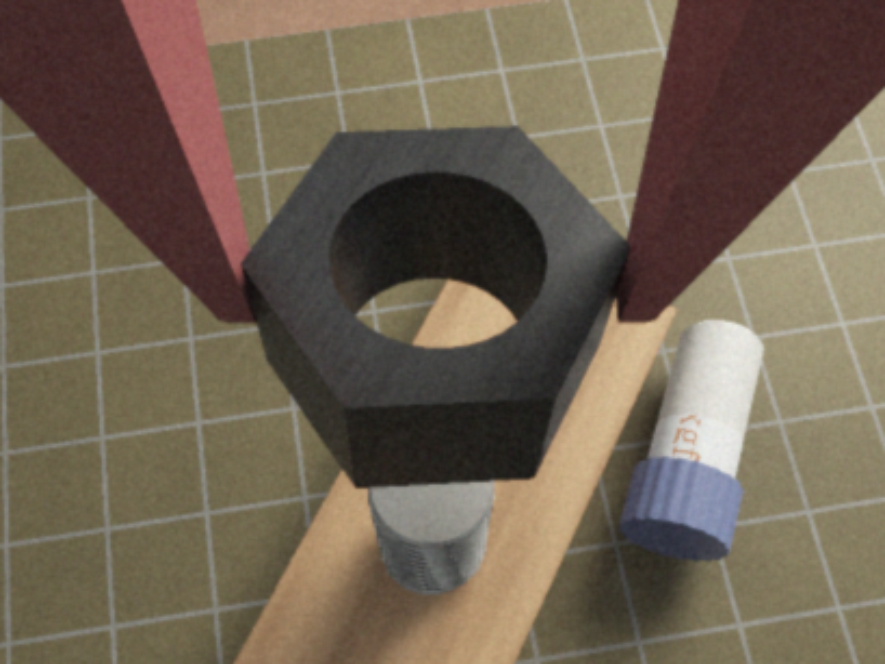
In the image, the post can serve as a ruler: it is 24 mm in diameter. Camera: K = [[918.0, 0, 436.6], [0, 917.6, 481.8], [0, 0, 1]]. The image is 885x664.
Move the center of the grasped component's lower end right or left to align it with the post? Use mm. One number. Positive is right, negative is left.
-0.8

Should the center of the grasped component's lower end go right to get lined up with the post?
No

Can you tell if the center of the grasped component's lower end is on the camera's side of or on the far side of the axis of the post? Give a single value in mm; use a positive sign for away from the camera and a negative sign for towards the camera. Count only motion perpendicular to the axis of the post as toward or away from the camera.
2.2

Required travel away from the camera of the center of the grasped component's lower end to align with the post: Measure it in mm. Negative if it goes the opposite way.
-2.2

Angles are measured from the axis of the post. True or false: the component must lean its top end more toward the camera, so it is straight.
True

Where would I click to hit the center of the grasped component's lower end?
[434, 354]

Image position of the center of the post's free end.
[431, 484]

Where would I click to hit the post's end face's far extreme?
[430, 428]

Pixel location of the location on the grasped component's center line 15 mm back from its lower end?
[437, 284]

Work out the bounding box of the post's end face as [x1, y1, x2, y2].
[371, 428, 491, 542]

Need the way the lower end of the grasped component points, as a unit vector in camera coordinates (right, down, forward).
[-0.02, 0.42, 0.91]

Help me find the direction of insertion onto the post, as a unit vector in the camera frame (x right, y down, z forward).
[0.00, 0.33, 0.95]

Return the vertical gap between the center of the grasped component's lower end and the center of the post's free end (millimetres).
47.2

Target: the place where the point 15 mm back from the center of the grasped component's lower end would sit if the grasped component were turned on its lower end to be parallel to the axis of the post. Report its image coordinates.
[434, 296]

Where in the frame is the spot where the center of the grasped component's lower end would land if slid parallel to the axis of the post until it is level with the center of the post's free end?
[435, 472]

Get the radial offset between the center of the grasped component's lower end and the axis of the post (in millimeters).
2.3
